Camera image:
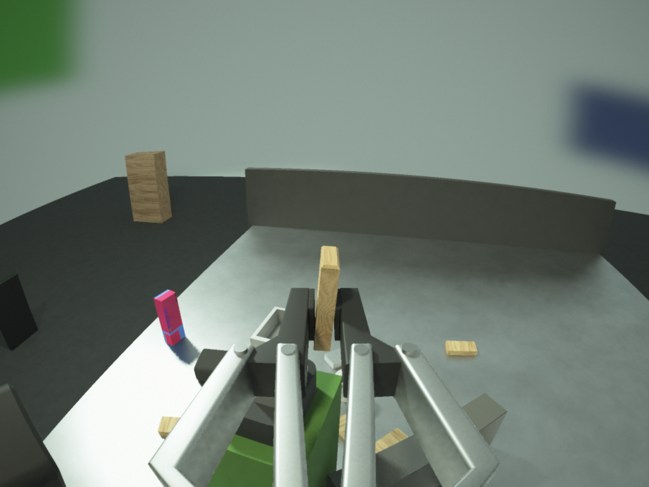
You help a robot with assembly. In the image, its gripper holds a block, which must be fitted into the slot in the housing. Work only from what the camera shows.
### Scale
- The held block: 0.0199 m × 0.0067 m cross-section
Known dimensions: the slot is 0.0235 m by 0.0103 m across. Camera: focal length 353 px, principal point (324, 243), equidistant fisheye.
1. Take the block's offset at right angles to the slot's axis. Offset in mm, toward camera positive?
15.3 mm

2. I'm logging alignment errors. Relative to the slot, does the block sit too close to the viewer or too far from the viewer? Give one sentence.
It sits too close to the viewer.

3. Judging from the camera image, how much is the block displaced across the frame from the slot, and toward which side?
19.7 mm toward the right

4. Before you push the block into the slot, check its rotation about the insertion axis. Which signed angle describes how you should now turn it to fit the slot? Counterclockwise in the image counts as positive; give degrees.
-17°

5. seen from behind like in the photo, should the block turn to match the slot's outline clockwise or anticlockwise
clockwise

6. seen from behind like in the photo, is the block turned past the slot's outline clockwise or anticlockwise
anticlockwise

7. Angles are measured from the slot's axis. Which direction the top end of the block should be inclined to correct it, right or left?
It should be inclined to the left.

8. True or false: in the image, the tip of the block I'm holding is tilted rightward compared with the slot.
False
